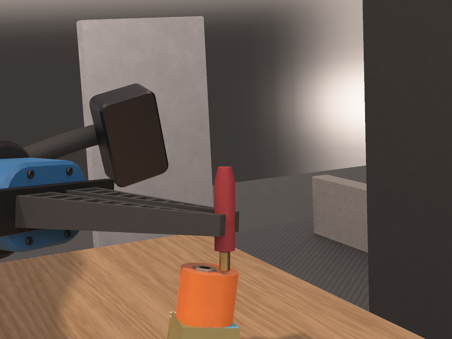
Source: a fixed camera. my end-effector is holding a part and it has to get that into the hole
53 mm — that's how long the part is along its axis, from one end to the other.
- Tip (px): [224, 271]
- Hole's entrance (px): [204, 267]
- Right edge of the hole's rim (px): [210, 268]
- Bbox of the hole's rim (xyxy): [199, 266, 210, 269]
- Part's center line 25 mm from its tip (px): [224, 222]
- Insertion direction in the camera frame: [-0.11, 0.99, 0.10]
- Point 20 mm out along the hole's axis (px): [209, 229]
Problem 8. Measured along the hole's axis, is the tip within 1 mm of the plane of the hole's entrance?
Yes
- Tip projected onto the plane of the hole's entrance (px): [224, 272]
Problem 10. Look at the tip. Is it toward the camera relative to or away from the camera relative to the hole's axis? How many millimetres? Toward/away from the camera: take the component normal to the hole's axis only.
Hard to tell from this view: somewhere between 13.0 mm toward and 3.0 mm toward. A closer look or another angle would help.
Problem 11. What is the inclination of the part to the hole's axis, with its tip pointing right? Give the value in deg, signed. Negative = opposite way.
6
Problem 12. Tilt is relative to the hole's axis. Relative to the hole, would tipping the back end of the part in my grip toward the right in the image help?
Yes
